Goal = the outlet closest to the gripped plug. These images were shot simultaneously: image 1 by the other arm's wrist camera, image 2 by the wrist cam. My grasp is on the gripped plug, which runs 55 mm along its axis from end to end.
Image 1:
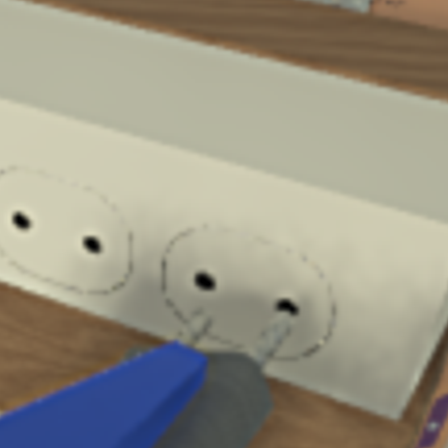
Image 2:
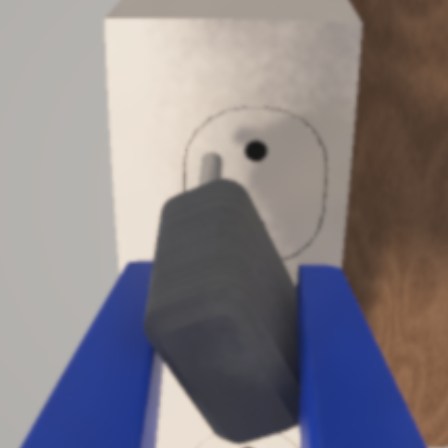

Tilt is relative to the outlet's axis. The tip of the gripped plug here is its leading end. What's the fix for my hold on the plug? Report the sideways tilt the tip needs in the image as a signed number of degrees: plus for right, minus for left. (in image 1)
-3°
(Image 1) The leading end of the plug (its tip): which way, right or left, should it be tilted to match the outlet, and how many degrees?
Left, 3°
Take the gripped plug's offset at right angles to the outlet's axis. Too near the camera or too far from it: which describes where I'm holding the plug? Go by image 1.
Too near the camera.
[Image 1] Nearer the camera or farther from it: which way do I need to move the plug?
Farther from it.
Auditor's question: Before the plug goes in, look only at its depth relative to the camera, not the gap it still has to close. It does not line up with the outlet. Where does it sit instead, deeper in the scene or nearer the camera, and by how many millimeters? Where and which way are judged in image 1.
Nearer the camera, 6.1 mm
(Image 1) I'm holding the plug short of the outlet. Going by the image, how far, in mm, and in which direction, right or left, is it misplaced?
2.5 mm, right
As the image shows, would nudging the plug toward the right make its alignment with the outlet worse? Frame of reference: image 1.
Yes
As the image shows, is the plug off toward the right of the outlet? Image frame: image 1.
Yes
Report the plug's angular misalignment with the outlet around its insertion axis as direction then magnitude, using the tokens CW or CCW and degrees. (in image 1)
CCW 25
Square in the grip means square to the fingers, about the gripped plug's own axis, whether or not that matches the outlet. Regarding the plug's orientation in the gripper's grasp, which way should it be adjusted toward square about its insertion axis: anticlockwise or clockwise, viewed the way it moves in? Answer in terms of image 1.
Clockwise
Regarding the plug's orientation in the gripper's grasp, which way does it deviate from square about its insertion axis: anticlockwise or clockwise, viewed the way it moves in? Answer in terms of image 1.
Anticlockwise
